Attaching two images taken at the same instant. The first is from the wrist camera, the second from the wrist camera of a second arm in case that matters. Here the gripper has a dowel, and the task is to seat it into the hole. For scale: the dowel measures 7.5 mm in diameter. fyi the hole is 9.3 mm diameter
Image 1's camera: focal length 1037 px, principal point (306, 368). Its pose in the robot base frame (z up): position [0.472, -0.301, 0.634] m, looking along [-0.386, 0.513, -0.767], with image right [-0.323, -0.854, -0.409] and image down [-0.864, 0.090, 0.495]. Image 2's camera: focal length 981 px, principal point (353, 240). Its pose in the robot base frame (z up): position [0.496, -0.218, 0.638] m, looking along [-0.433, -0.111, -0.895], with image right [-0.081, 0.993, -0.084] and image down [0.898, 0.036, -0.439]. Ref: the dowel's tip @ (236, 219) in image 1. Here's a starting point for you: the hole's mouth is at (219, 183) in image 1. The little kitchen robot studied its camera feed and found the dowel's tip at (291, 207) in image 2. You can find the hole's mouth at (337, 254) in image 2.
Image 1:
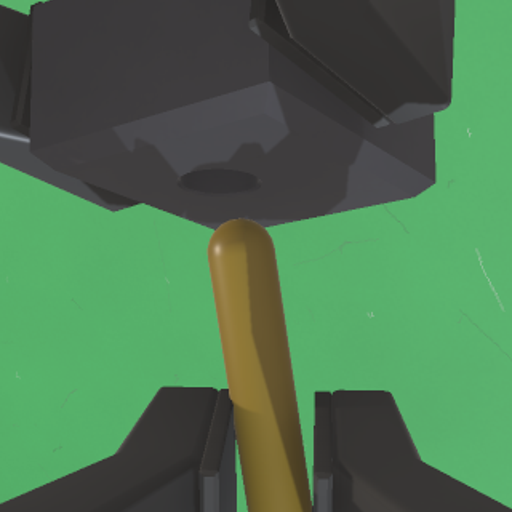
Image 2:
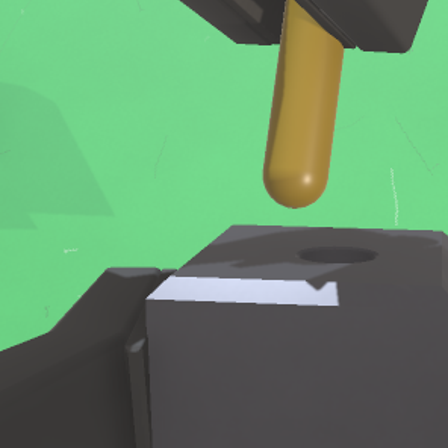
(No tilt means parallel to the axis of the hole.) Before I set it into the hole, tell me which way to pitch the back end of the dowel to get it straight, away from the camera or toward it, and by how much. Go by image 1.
Toward the camera by 19°
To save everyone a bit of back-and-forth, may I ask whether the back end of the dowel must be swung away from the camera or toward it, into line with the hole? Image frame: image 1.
Toward
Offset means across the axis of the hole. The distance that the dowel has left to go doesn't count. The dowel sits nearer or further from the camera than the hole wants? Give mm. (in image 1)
Nearer, 6 mm.
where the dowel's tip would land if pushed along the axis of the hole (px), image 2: (291, 259)
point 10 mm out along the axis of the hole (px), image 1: (219, 266)
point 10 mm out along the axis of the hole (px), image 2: (338, 170)
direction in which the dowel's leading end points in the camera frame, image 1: [-0.14, -0.97, -0.19]
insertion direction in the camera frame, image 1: [-0.01, -0.99, 0.15]
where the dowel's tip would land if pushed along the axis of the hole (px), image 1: (235, 166)
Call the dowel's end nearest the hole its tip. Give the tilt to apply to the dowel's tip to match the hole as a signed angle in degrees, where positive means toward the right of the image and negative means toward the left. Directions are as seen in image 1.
+9°
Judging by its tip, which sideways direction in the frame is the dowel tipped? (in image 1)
Left
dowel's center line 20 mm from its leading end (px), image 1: (262, 394)
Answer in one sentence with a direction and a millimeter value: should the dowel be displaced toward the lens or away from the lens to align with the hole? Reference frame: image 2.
It should be displaced 3 mm away from the lens.
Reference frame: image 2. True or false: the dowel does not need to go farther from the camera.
False
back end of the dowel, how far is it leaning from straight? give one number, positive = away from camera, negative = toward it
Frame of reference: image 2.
+20°
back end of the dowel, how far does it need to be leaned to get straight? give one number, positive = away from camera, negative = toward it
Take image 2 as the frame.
-20°
